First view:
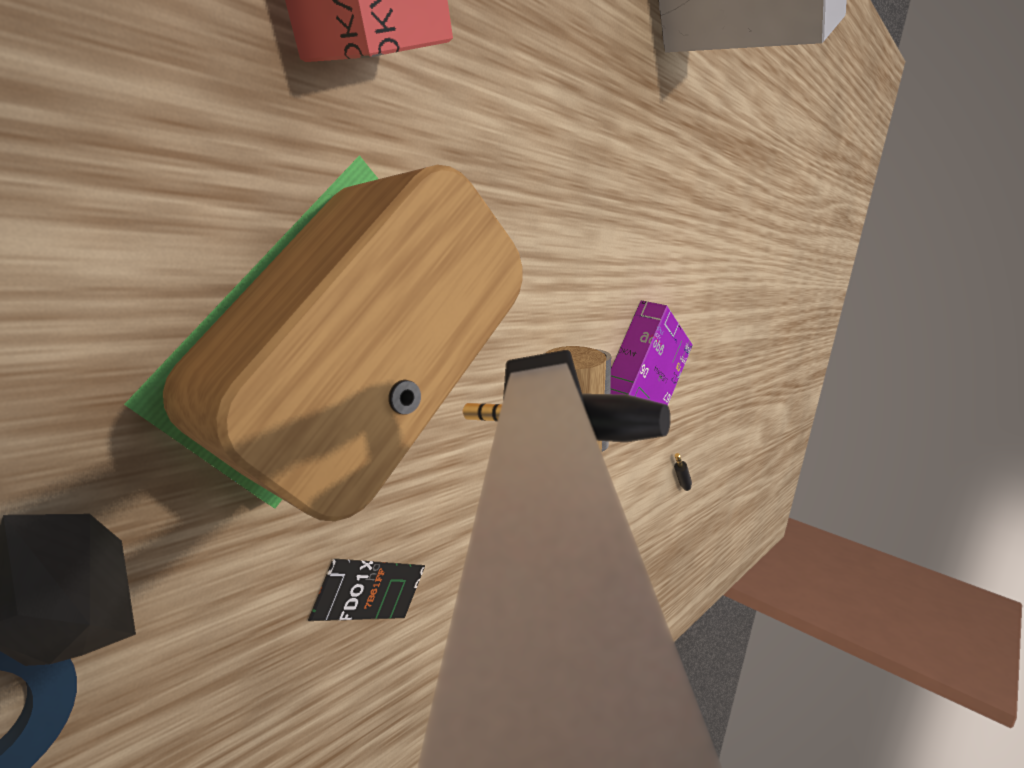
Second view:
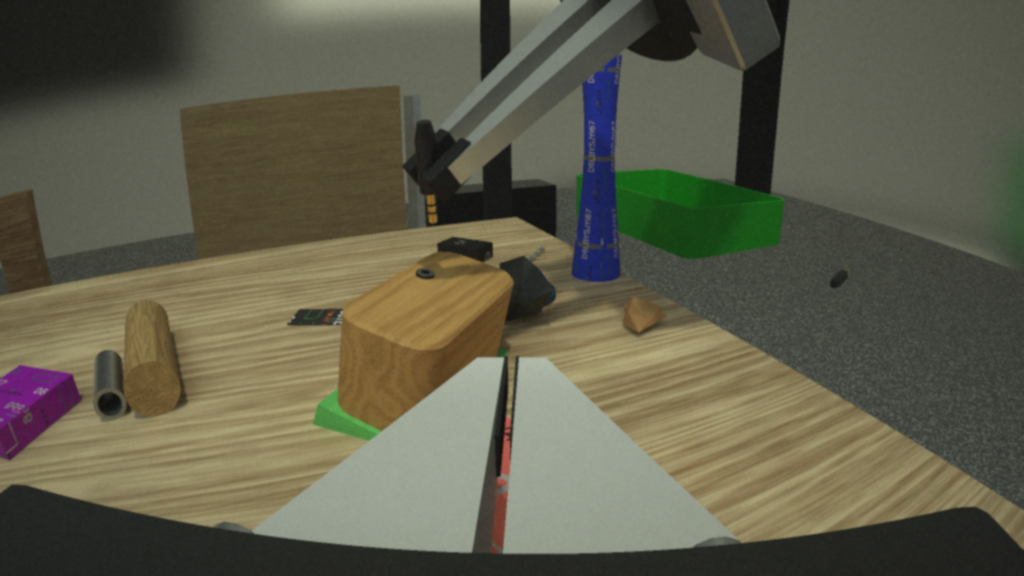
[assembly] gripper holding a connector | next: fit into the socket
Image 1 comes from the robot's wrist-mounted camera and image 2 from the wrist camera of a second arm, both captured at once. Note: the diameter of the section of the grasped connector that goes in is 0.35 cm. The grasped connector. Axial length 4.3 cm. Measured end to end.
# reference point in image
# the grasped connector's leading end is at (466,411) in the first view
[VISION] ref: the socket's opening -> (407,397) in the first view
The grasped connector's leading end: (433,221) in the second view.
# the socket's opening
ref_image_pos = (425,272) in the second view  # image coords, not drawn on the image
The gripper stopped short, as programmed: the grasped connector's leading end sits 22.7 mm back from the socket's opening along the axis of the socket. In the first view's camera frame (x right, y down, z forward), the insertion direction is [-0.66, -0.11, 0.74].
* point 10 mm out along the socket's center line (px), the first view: (431,403)
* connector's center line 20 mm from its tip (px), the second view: (428,176)
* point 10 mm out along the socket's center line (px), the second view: (428,250)
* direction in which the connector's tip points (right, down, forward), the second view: [0.02, 0.81, 0.59]
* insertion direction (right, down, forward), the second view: [-0.21, 0.88, 0.43]
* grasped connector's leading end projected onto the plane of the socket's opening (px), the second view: (425,272)
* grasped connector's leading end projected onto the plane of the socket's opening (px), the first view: (407,397)

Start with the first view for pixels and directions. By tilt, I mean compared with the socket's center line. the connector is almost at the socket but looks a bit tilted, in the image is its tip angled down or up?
its tip is angled down.

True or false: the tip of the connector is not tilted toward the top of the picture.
True

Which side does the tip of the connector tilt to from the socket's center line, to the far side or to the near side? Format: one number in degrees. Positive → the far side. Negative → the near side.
-14

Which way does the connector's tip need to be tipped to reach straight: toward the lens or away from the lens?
Away from the lens, by 14°.

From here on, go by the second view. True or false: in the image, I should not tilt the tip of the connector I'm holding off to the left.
False
